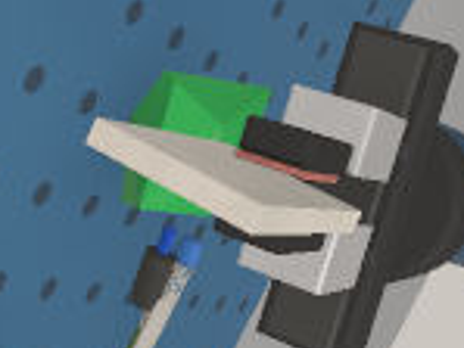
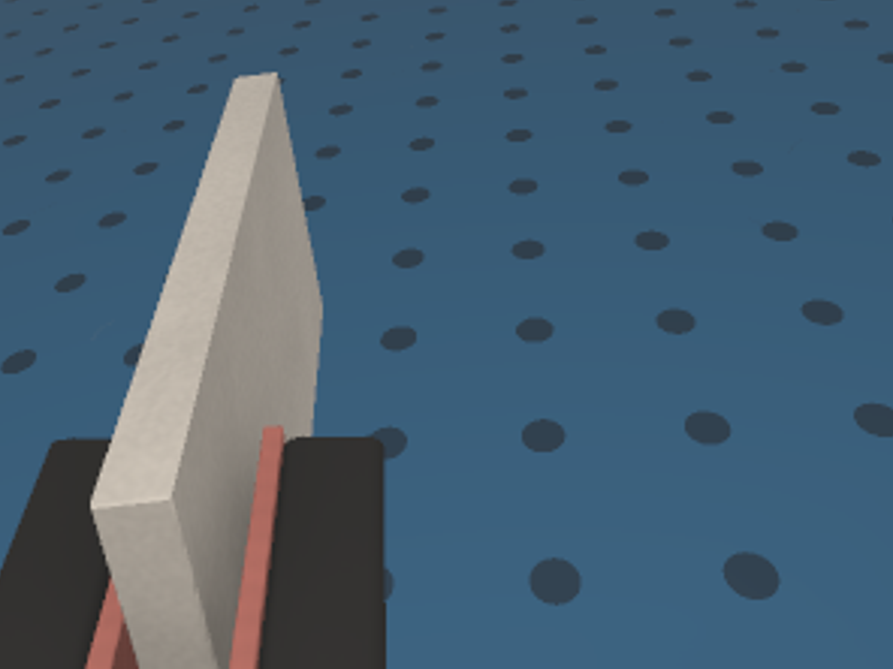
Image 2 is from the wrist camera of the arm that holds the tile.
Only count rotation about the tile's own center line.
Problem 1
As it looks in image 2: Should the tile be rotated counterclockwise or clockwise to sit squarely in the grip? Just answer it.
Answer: clockwise
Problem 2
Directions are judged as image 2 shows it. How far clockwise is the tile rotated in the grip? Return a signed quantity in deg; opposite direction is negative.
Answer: -8
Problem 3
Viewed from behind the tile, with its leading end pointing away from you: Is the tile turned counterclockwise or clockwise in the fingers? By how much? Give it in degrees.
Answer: counterclockwise, 8°
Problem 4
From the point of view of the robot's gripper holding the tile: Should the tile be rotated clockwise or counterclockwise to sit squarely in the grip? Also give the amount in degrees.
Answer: clockwise, 8°
